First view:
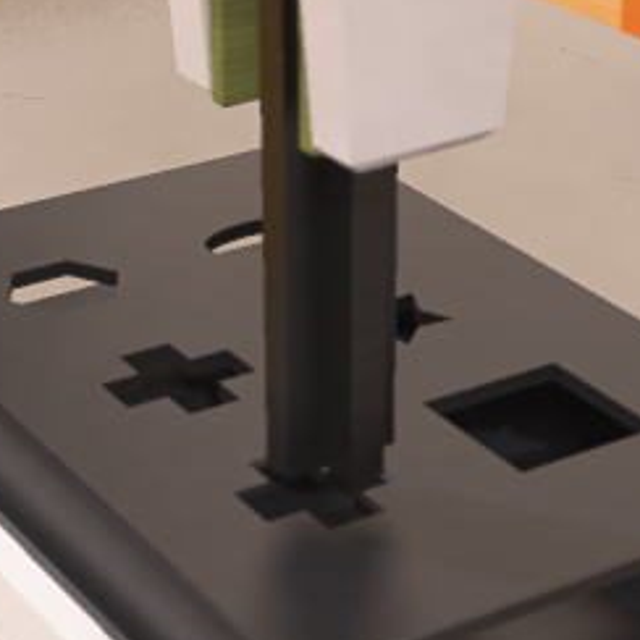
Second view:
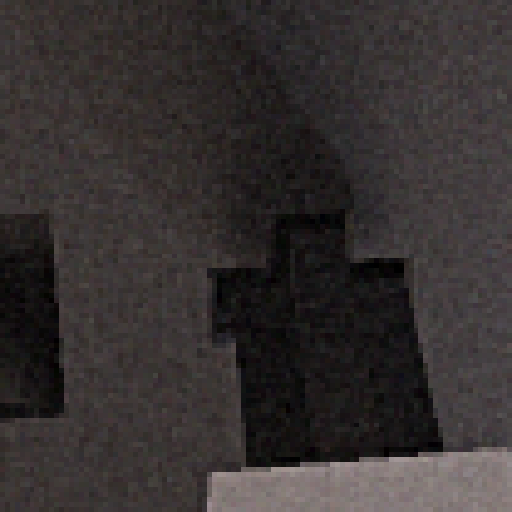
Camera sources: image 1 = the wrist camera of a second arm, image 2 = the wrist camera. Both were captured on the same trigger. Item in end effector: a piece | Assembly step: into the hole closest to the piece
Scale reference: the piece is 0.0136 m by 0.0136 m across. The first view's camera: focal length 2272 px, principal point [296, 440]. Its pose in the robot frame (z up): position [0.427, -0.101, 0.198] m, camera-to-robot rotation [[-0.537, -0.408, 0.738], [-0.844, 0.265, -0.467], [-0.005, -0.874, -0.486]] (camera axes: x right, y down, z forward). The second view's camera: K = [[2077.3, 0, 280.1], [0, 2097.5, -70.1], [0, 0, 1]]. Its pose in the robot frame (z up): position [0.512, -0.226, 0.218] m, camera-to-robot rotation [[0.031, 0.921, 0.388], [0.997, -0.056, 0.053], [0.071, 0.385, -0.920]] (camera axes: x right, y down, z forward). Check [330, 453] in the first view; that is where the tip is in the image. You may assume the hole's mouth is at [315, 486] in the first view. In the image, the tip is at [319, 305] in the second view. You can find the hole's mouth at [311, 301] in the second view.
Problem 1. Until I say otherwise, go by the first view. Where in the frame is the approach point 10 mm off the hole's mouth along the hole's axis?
[315, 405]
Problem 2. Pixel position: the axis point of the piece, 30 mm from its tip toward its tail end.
[330, 190]
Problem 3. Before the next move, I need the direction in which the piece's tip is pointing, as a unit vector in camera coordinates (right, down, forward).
[0.01, 0.88, 0.48]
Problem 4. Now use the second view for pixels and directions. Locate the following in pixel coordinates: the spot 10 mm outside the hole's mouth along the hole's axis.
[322, 372]
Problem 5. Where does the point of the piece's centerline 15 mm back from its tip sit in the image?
[337, 422]
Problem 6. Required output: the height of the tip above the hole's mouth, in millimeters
5.8 mm
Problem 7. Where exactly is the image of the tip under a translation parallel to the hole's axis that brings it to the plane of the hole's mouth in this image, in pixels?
[313, 265]
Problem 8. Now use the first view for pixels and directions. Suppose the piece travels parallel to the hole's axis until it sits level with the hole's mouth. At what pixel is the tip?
[330, 500]
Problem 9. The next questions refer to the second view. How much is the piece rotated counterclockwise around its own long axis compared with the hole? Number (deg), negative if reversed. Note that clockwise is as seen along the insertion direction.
2
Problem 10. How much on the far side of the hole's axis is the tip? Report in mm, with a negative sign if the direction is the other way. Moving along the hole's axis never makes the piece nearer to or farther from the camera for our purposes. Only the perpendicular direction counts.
-3.3
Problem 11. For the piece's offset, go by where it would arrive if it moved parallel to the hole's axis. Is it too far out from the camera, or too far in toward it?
Too far in toward the camera, 3.3 mm.
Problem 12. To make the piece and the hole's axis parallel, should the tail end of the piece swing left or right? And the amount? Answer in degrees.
0 degrees
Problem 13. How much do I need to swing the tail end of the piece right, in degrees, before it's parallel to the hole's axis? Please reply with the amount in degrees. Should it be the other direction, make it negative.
0
